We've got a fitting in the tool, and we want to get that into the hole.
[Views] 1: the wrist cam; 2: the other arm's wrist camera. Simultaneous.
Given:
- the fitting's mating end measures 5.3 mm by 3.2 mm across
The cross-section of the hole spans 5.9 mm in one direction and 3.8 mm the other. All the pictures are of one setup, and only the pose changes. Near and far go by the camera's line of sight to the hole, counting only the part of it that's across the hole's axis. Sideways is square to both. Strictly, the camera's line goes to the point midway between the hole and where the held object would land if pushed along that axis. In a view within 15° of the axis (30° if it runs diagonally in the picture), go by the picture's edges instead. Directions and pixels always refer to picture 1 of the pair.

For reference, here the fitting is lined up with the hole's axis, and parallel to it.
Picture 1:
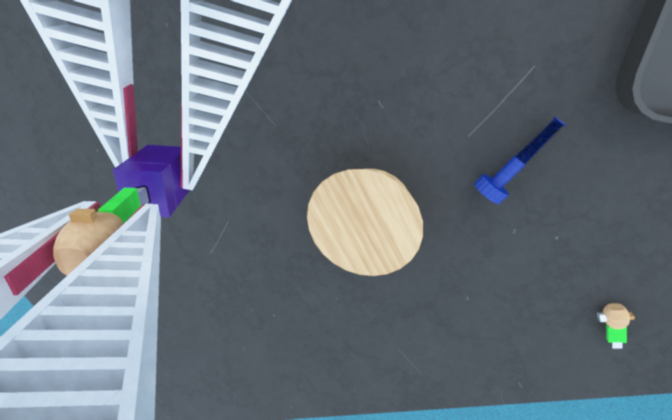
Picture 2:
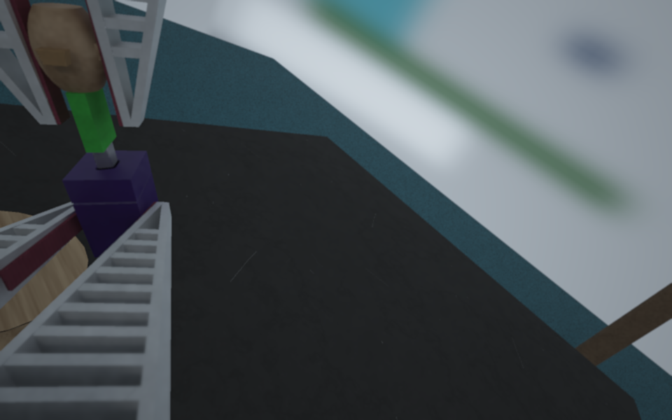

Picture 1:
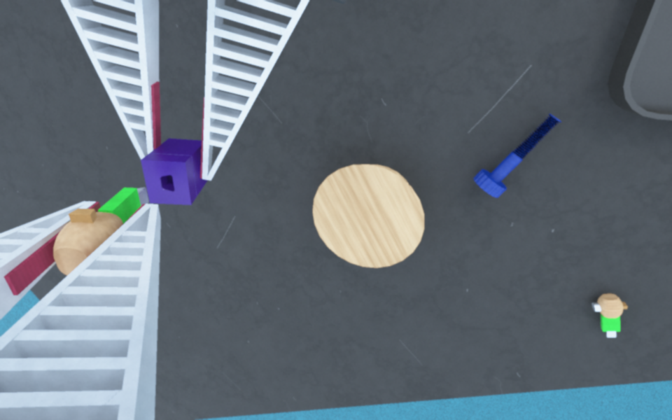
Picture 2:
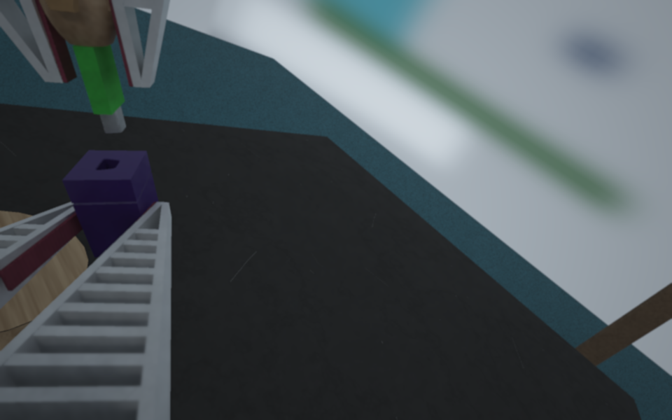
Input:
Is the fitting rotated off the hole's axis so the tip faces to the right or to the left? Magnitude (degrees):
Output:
0°
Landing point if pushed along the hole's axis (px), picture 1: [154, 182]
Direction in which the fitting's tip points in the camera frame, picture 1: [-0.08, -0.49, 0.87]

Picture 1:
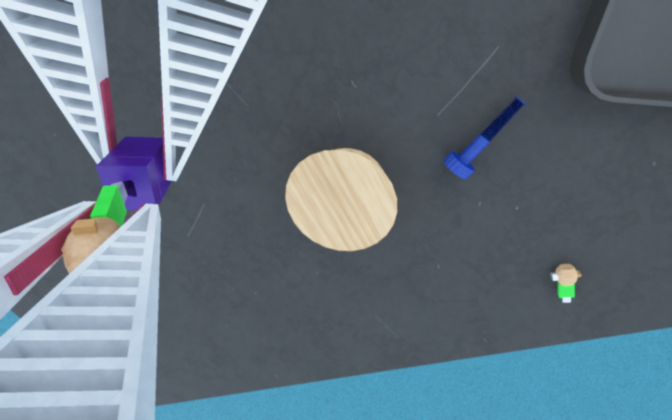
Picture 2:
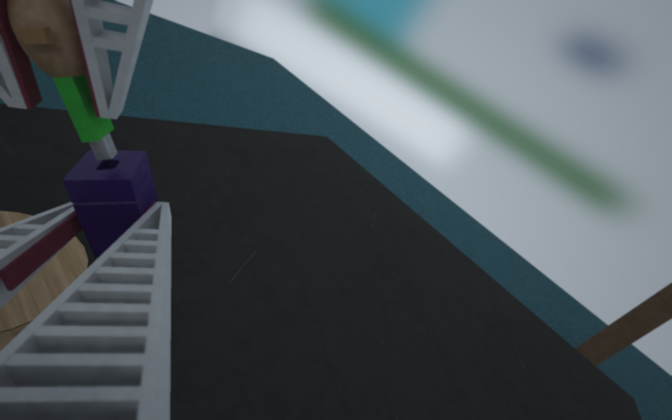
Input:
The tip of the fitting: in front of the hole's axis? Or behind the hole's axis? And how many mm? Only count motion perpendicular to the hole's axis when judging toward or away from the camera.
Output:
0.6 mm in front
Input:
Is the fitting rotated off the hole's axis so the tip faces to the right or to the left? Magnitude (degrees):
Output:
9° left
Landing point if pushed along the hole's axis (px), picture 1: [122, 184]
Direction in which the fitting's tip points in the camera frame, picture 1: [-0.29, -0.62, 0.73]

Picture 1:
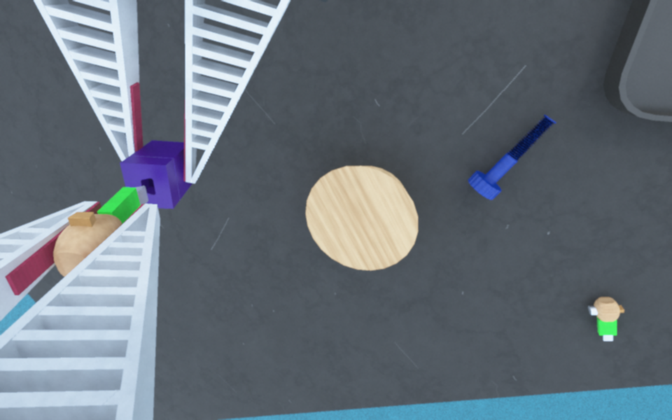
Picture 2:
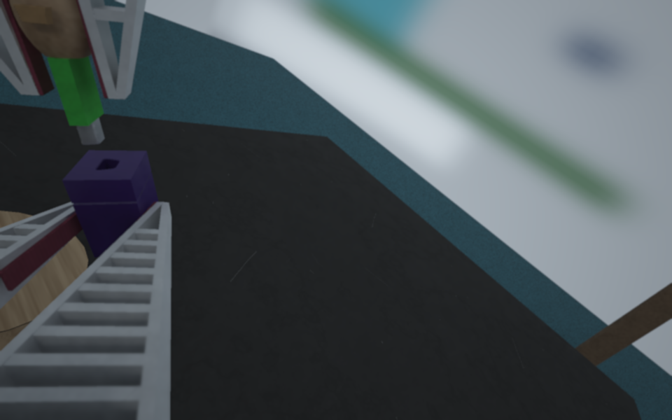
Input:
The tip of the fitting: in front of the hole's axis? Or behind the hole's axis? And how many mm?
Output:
1.4 mm in front
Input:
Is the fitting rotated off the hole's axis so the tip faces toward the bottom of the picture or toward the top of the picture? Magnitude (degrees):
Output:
2° up
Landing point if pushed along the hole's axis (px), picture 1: [150, 184]
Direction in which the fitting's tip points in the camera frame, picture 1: [-0.07, -0.53, 0.85]
